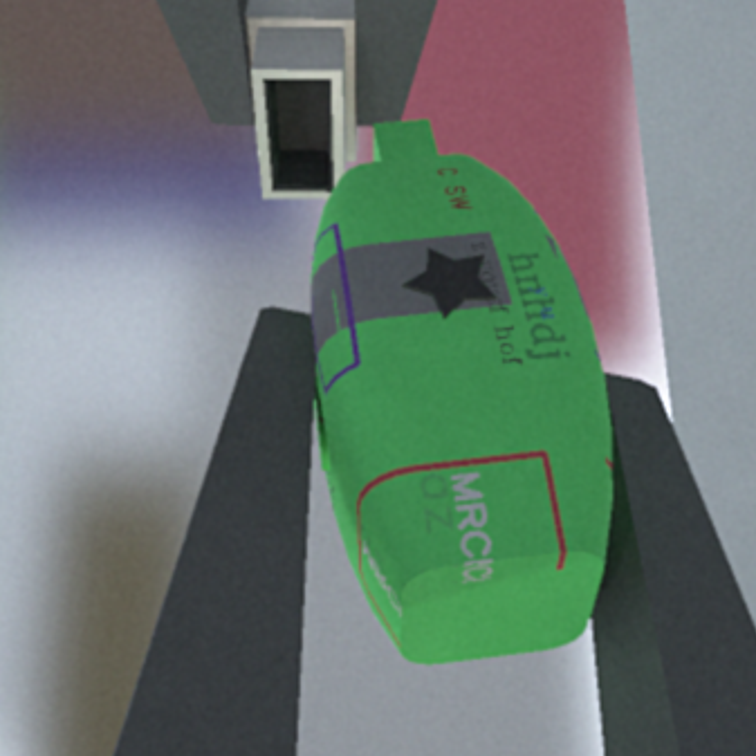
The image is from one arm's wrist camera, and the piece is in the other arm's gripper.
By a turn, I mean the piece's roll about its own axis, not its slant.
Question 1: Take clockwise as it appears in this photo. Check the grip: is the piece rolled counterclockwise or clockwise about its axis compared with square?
Counterclockwise
